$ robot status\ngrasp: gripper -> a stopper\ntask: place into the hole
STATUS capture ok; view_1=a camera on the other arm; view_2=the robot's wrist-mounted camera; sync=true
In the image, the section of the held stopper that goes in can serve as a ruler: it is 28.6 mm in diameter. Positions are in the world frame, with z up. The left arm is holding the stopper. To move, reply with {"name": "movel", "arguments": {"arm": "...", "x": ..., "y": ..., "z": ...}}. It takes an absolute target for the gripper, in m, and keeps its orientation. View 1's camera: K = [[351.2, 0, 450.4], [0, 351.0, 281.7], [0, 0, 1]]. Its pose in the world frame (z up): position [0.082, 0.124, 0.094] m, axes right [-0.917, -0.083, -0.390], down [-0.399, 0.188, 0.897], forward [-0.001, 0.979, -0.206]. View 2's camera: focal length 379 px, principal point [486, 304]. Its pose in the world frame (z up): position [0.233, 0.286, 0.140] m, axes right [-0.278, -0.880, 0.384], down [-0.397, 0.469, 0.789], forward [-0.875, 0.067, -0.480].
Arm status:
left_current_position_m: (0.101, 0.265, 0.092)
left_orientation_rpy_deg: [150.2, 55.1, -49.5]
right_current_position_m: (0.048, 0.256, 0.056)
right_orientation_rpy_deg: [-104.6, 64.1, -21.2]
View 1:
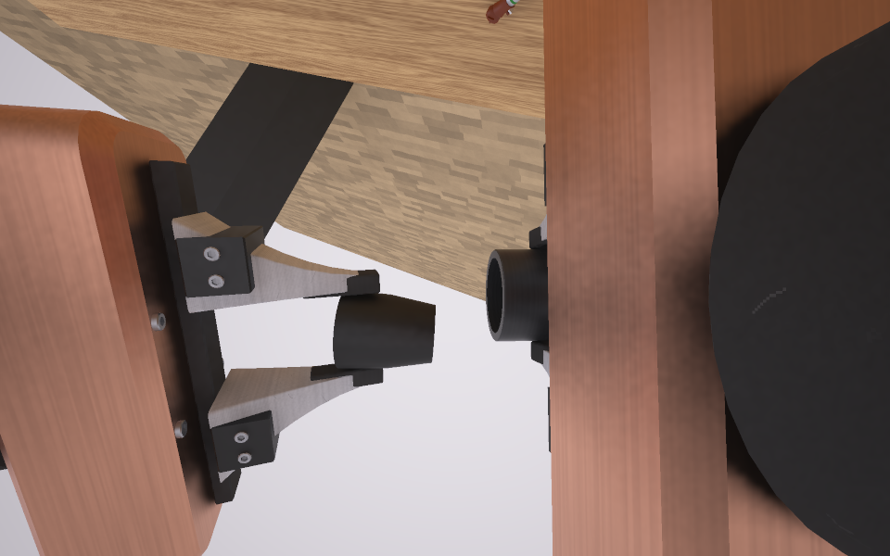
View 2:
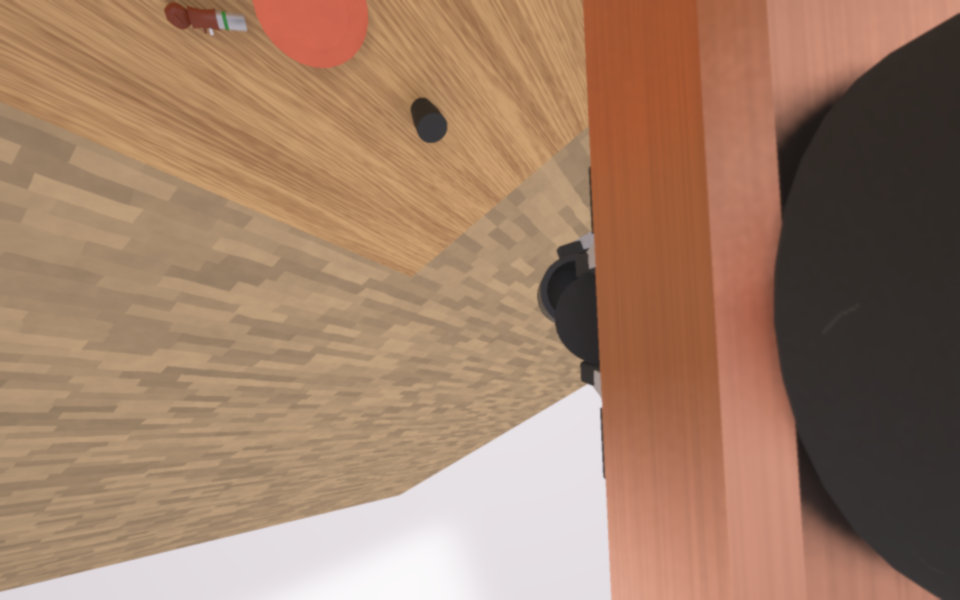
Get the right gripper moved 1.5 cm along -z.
{"name": "movel", "arguments": {"arm": "right", "x": 0.048, "y": 0.256, "z": 0.041}}
